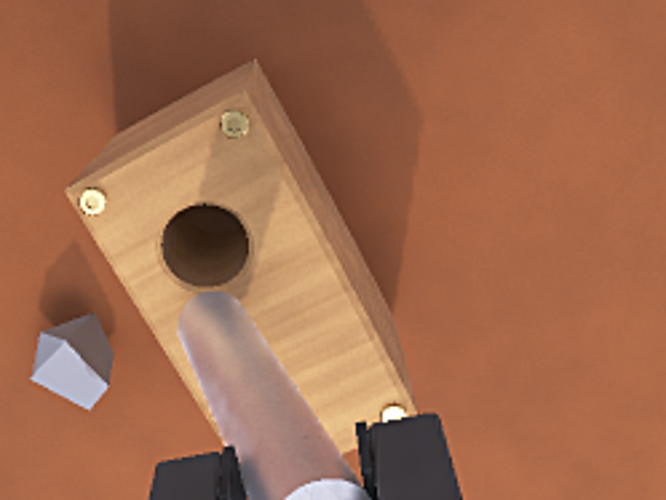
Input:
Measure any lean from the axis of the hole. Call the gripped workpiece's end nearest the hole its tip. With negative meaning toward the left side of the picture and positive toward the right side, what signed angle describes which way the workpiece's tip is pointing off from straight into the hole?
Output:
-13.3°
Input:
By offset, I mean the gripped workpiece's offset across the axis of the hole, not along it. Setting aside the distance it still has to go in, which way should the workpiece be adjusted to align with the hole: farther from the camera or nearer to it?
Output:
Nearer
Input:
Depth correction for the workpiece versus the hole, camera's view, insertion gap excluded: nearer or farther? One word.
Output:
nearer
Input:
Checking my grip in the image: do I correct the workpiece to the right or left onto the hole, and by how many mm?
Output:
Left, 5.5 mm
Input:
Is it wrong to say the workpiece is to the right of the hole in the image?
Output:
No
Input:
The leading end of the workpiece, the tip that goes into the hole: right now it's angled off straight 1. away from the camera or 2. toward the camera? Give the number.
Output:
1
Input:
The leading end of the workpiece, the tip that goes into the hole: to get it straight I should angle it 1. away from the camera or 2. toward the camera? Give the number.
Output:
2
